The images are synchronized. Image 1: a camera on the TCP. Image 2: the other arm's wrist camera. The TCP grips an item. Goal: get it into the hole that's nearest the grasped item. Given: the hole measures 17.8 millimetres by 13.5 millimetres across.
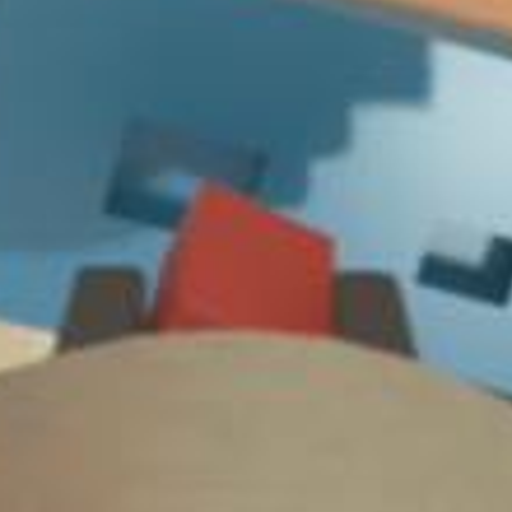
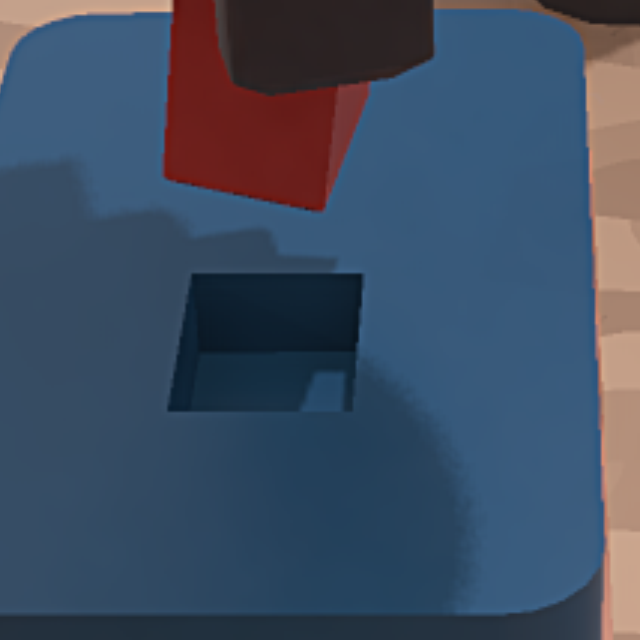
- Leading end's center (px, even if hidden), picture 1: (247,245)
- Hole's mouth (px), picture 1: (184,184)
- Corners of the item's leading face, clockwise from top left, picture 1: (207,182), (327,236), (286,306), (169,254)
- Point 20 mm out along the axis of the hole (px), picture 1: (174,258)
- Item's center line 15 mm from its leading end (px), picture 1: (237,329)
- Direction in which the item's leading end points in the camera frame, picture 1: [0.08, -0.33, 0.94]
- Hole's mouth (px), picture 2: (268,340)
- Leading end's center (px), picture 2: (268,142)
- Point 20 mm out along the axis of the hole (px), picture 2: (249,102)
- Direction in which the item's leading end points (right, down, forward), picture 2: [-0.12, 0.72, 0.69]
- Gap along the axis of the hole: 12.0 mm
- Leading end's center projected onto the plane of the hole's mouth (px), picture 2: (278,278)
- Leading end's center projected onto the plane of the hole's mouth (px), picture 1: (247,202)
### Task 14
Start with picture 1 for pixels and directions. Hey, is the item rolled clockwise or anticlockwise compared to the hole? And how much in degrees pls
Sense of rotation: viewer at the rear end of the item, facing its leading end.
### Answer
Clockwise, 9 degrees
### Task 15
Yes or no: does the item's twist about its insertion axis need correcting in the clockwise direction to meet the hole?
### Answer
No
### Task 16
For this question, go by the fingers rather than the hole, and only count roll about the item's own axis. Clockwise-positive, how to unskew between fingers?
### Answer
-24°
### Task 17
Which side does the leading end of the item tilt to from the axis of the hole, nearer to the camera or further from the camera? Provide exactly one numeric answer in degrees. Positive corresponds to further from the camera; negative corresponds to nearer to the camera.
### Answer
-8
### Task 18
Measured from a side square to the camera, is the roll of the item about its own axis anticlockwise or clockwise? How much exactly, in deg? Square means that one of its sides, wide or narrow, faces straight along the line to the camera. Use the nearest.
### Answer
Clockwise, 19 degrees
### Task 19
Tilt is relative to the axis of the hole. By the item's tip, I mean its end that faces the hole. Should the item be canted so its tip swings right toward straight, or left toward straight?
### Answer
Left
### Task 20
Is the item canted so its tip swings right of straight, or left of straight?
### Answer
Right
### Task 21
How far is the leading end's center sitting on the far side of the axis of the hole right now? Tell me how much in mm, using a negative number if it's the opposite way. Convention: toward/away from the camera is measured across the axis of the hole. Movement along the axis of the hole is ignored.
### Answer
1.9
